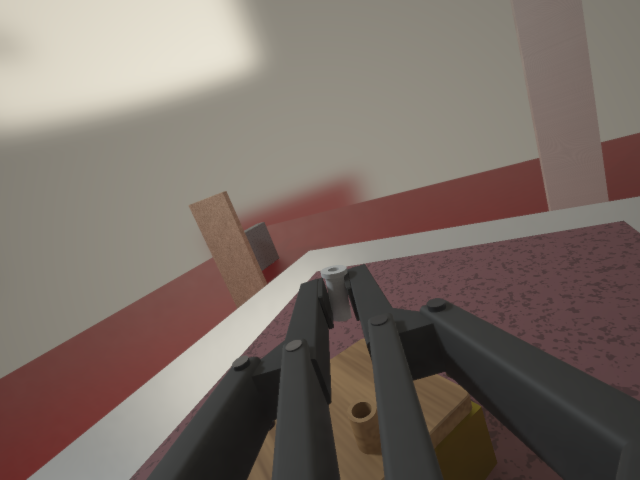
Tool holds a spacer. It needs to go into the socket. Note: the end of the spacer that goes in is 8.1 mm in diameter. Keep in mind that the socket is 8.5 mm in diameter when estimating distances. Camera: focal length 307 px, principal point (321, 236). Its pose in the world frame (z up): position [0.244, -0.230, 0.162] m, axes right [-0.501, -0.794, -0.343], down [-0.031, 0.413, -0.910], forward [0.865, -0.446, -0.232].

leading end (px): (342, 317)
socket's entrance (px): (361, 409)
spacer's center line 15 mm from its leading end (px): (336, 284)
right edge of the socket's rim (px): (371, 406)
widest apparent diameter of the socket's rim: 21 px
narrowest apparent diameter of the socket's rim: 16 px
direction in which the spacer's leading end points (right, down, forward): [0.18, 0.96, 0.20]
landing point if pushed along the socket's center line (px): (363, 386)

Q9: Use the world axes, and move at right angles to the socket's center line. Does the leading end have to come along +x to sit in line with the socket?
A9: no

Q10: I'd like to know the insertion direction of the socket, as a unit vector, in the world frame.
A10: [0.00, 0.07, -1.00]

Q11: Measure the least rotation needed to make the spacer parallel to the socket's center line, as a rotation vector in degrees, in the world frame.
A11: [-5, 3, 0]

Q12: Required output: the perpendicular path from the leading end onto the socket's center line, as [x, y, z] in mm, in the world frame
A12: [-9.9, 9.2, 0.7]

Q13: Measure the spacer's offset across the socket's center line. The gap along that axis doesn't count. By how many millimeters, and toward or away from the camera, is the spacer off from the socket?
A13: 13.0 mm away from the camera.

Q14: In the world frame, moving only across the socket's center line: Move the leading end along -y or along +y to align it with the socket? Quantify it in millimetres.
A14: 9.2 mm +y
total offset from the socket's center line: 13.5 mm
